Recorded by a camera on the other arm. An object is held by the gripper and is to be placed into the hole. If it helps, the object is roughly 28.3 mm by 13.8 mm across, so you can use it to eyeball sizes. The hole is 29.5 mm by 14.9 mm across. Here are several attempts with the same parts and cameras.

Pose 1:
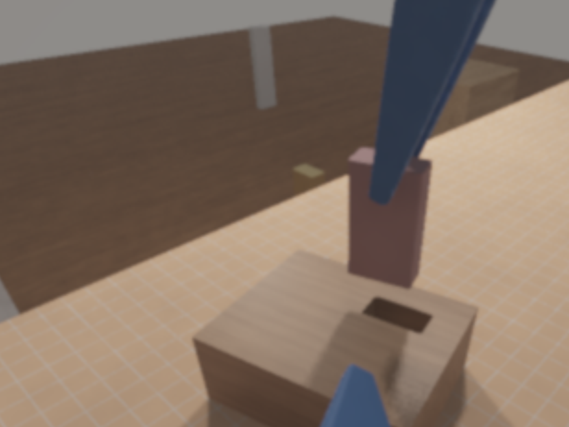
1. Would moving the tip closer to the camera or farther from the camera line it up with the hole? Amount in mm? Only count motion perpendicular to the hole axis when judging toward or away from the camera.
Closer, 3.6 mm
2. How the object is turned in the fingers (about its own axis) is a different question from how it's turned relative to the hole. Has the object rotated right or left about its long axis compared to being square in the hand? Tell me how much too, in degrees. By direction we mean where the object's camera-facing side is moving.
0°
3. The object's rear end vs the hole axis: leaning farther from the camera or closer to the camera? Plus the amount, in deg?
0°
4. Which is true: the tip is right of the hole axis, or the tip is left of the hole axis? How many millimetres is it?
Left, 7.5 mm
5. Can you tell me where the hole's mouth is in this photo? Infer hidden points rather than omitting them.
(397, 314)
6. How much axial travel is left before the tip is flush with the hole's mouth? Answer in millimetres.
19.0 mm

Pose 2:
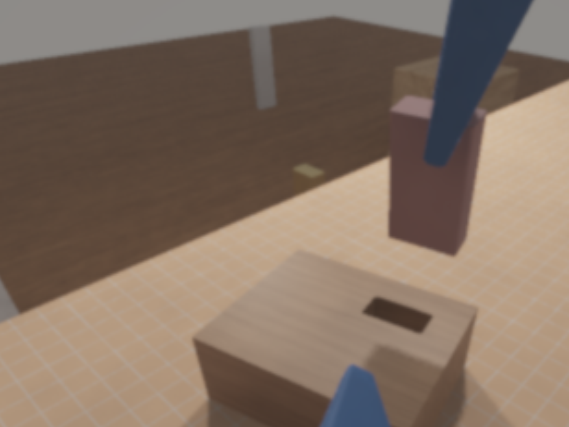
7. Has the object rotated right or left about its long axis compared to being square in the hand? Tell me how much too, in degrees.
Left, 19°
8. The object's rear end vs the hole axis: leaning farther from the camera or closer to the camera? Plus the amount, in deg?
Closer, 6°
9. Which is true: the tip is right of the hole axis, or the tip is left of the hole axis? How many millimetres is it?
Right, 8.7 mm
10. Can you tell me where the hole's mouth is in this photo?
(397, 314)
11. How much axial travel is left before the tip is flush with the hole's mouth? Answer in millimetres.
40.0 mm

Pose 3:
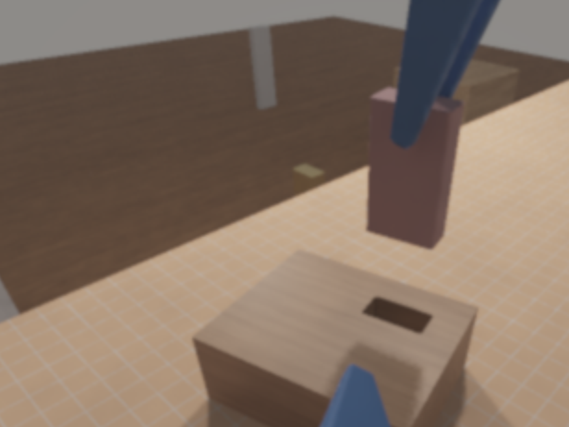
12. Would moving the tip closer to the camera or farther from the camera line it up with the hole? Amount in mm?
0.0 mm
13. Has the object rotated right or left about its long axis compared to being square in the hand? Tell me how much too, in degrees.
0°
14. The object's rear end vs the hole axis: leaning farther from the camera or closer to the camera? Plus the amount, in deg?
0°
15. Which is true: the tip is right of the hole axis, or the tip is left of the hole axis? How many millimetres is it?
0.0 mm
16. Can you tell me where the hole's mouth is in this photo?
(397, 314)
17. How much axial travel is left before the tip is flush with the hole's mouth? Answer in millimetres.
41.1 mm

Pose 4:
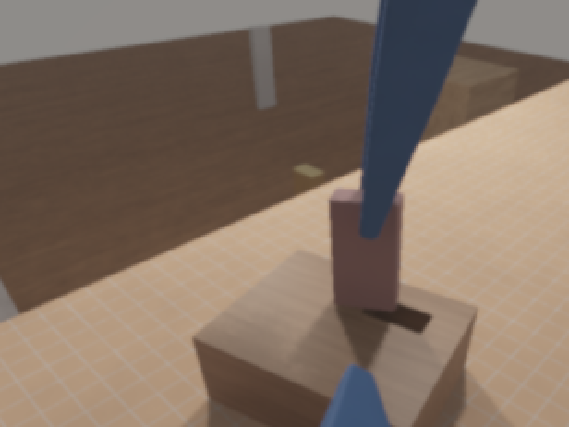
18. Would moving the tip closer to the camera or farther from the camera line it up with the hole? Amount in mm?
Closer, 7.5 mm
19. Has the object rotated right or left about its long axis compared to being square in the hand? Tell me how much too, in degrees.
Left, 13°
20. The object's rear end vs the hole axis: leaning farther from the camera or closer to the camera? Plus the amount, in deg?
Farther, 4°
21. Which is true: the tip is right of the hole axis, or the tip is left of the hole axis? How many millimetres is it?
Left, 14.3 mm
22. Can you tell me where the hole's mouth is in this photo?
(397, 314)
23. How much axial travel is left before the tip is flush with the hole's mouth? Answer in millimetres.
1.1 mm

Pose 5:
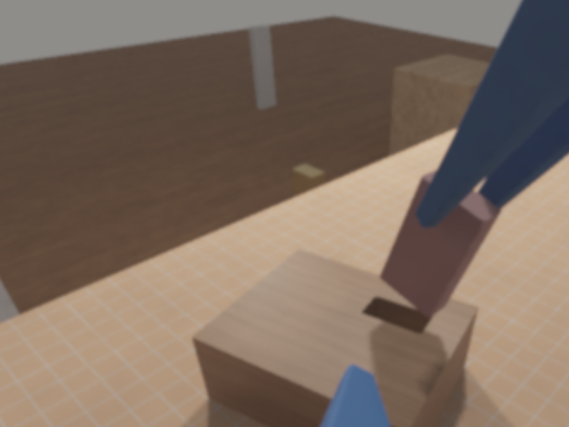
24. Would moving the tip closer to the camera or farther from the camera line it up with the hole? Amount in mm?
Farther, 2.3 mm
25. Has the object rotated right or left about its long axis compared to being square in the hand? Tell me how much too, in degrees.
Right, 21°
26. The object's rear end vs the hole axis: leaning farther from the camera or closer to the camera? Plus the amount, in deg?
Closer, 5°
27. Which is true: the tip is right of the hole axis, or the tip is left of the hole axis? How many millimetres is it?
Right, 5.4 mm
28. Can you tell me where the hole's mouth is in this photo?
(397, 314)
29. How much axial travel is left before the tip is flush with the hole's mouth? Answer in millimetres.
15.1 mm

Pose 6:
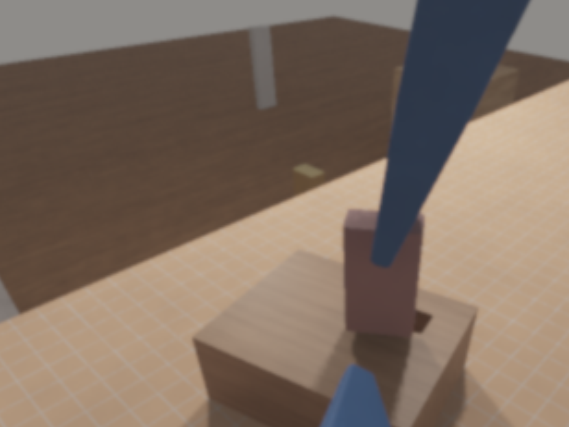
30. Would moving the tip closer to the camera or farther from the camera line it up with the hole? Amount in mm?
Farther, 11.8 mm
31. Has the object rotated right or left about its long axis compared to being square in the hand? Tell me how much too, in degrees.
Right, 1°
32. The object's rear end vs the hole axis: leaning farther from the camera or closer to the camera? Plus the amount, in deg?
Closer, 2°
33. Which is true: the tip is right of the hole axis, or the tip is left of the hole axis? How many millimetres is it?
Left, 7.1 mm
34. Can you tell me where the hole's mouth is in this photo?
(397, 314)
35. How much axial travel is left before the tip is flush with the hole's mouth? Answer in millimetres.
3.9 mm

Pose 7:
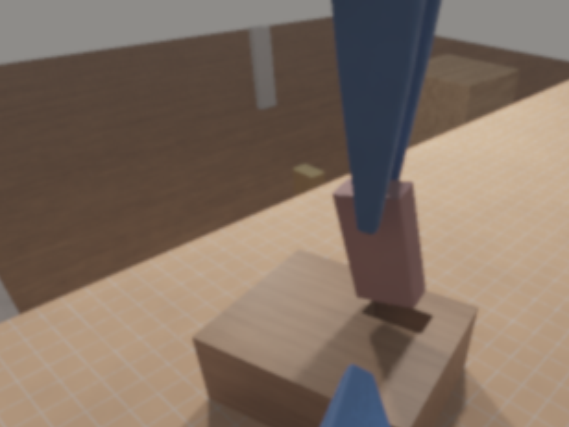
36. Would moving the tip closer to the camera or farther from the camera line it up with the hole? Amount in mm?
Closer, 0.8 mm
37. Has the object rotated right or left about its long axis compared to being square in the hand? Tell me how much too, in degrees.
Left, 9°
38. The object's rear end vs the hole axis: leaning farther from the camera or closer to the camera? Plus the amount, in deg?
Closer, 1°
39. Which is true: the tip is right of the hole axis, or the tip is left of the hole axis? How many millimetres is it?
Left, 3.6 mm
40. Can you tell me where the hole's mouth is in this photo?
(397, 314)
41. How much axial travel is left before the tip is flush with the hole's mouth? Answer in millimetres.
10.6 mm

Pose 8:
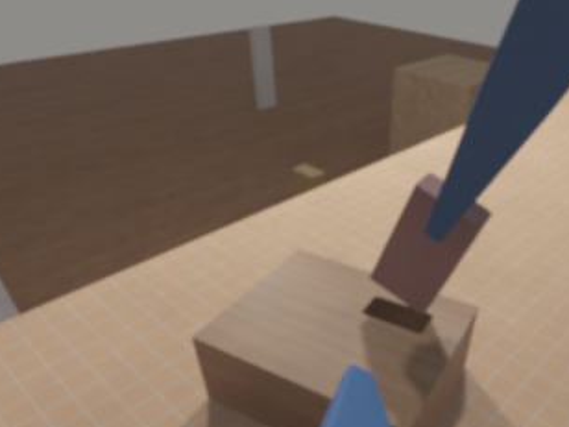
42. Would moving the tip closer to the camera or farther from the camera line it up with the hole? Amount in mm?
Closer, 3.0 mm
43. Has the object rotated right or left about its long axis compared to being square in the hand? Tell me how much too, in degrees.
Left, 7°
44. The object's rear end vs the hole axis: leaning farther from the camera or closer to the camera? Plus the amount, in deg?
Closer, 7°
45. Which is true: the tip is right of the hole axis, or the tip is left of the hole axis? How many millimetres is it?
Right, 1.0 mm
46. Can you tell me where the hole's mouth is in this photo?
(397, 314)
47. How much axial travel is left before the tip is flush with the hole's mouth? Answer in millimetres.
11.9 mm
